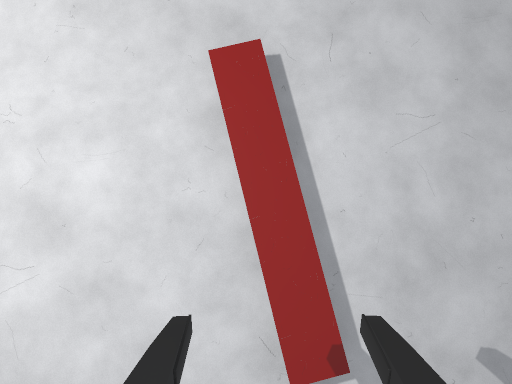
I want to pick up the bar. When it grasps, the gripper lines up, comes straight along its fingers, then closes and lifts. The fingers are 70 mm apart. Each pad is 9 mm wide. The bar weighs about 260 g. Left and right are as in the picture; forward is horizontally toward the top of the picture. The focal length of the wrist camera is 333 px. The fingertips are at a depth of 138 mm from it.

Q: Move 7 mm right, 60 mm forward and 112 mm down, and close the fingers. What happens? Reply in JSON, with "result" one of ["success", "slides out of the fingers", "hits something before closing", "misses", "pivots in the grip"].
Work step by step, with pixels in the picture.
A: Open fingertips: (229, 205) and (320, 205)
Their height above the table: 18 mm
Way in: clear.
The fingers overlap it by 10 mm from their tips.
Width at the pads: 46 mm
Once gripped, the pads press on it about 15° from head-on.
Weight: about 260 g
Center of mass: (273, 202)
The pads can hold that.
Answer: {"result": "success"}

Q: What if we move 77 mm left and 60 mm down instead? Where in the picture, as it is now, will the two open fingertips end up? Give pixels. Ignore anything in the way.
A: (78, 297) and (197, 297)

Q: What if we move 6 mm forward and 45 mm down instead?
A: (206, 290) and (333, 290)
